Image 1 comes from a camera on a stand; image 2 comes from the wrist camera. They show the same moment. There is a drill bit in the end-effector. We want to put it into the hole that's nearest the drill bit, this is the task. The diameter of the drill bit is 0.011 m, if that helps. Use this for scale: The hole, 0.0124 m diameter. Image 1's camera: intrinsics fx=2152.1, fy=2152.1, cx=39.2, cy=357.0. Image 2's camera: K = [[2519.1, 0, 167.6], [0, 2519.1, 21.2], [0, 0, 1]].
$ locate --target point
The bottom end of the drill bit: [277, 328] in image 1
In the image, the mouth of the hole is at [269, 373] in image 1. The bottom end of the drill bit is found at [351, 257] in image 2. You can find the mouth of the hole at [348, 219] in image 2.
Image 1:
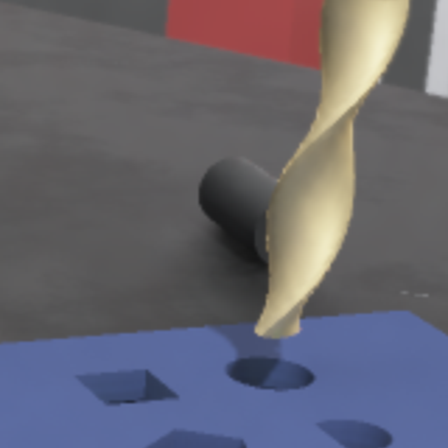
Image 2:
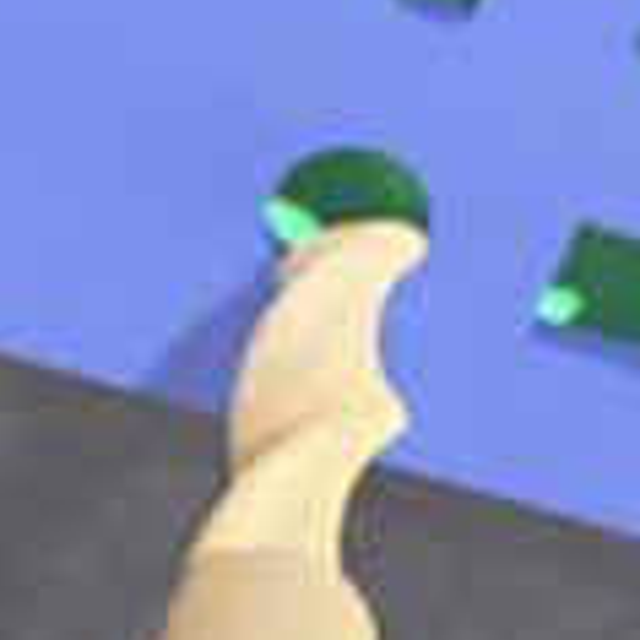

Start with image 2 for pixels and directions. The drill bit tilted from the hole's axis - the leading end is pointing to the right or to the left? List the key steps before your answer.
Leading end at [351, 257]
30 mm back along its center line: [310, 453]
If it were straight, that would be at [369, 496]
The difference has a component of 55.7 px to the left
At about 16.44 px/mm, that's 55.7 / 16.44 = 3.4 mm
Its tail end leans asin(3.4 / 30) = 7° that way, so its leading end points to the right
So: right

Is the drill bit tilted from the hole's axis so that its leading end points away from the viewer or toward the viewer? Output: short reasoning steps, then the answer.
Leading end at [351, 257]
30 mm back along its center line: [310, 453]
If it were straight, that would be at [369, 496]
The difference has a component of 43.3 px toward the viewer
At about 13.86 px/mm, that's 43.3 / 13.86 = 3.1 mm
Its tail end leans asin(3.1 / 30) = 6° that way, so its leading end points away from the viewer
So: away
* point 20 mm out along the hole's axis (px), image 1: [284, 234]
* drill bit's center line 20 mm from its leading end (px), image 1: [315, 190]
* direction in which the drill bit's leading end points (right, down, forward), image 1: [-0.22, 0.92, 0.34]
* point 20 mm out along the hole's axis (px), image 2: [358, 360]
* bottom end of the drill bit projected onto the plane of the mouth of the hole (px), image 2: [348, 213]
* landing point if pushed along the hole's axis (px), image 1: [272, 374]

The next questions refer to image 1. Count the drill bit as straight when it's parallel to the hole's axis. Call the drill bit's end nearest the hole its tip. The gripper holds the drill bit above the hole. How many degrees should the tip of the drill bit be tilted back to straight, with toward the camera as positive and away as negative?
-2°

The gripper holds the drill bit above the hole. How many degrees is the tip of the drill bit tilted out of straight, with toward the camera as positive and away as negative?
+2°
